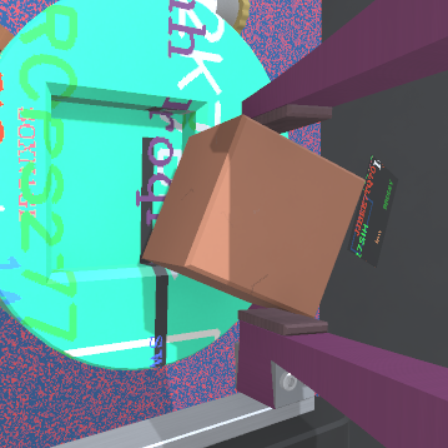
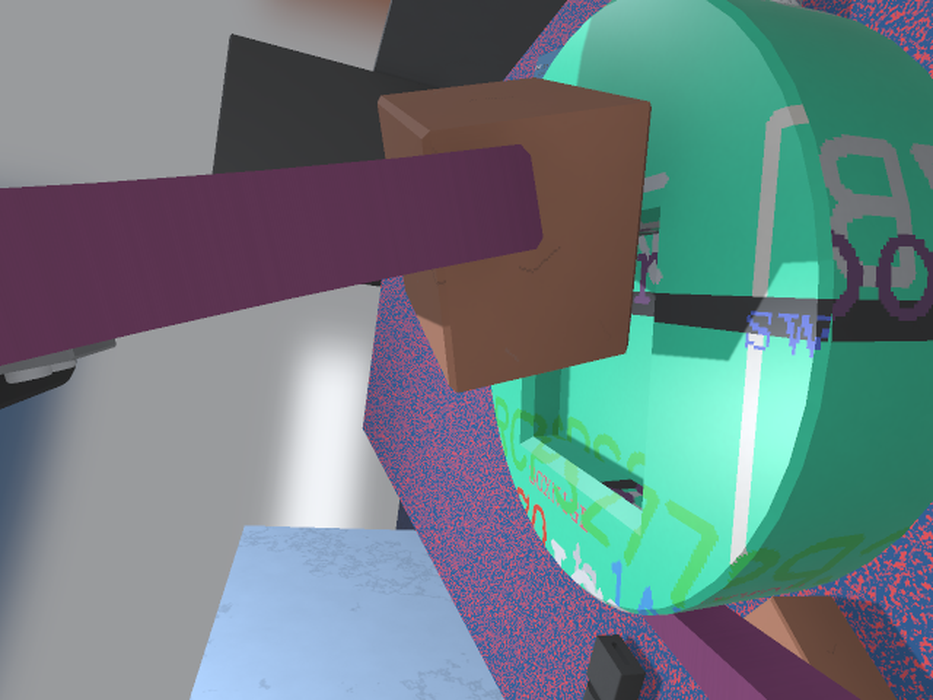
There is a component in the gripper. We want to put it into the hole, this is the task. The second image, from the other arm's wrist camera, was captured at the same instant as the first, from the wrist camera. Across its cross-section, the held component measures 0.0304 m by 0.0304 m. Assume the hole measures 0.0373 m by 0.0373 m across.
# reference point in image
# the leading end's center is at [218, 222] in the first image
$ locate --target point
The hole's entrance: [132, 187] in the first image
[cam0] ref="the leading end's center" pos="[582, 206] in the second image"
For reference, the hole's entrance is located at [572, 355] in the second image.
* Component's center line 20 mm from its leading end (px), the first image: [267, 221]
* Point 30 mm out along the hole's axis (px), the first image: [222, 183]
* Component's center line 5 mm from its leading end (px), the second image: [549, 212]
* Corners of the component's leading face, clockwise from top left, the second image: [541, 82], [651, 107], [628, 344], [541, 264]
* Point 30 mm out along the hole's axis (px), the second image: [384, 359]
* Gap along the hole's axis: 3.6 mm
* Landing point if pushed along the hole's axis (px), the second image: [605, 208]
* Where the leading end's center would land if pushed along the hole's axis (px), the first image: [208, 221]
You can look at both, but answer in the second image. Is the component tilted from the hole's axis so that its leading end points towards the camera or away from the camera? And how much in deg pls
Towards, 3°
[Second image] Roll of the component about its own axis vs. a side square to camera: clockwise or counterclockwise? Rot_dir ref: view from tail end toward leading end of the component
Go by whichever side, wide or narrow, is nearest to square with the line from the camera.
Clockwise
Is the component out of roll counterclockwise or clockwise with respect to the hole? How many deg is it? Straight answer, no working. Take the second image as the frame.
Clockwise, 23°
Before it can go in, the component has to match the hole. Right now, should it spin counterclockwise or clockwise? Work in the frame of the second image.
counterclockwise
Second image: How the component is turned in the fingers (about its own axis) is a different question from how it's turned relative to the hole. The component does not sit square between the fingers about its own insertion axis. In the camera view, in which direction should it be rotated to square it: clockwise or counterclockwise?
Counterclockwise
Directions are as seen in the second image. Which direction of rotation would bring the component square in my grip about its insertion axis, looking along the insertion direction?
Counterclockwise
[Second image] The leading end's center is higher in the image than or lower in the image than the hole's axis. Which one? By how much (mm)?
Higher, 22.1 mm
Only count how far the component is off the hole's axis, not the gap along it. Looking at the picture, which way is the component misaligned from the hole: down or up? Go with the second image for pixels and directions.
Up
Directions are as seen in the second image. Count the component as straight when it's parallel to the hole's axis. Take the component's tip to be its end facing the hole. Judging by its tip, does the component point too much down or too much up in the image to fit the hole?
up
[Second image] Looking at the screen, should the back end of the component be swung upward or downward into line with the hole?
upward
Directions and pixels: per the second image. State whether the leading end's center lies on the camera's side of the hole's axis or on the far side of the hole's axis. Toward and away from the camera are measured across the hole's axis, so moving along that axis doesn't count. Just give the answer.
Camera's side
